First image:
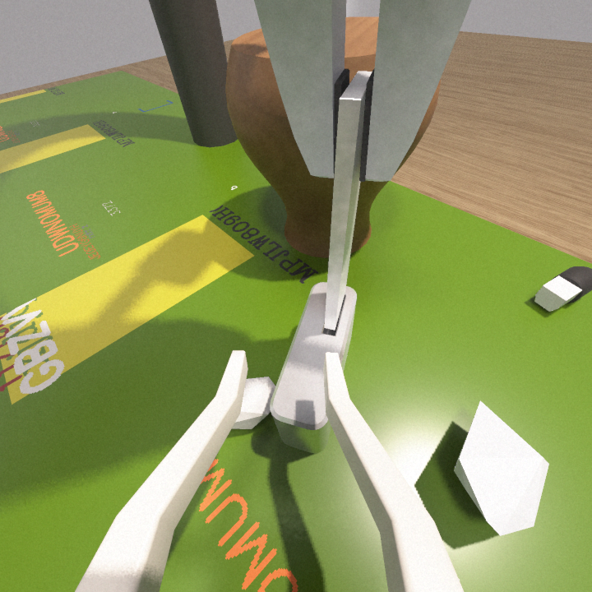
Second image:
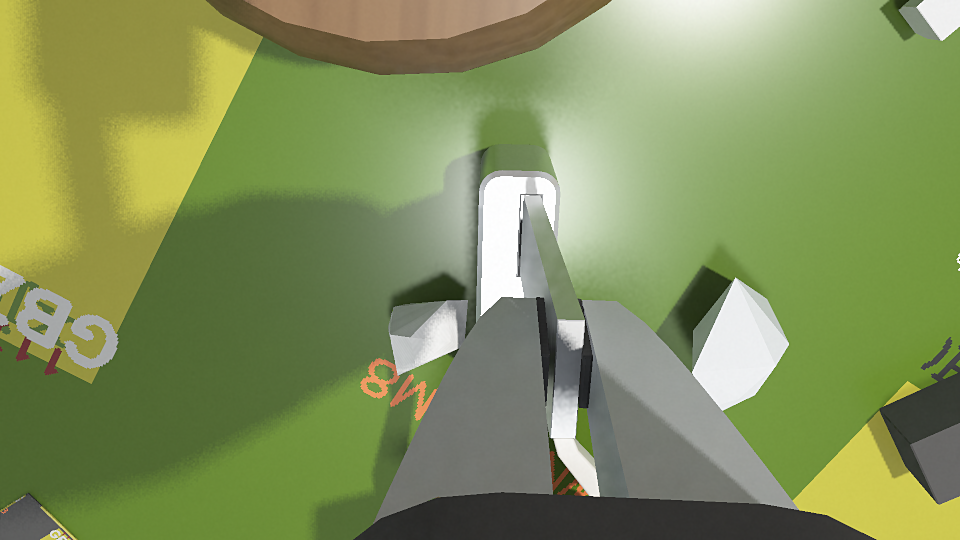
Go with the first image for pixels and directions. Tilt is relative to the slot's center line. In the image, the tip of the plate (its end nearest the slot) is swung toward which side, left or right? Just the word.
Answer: left

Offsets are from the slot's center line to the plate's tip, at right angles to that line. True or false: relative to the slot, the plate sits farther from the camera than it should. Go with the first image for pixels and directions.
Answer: True

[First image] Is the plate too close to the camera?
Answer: No.
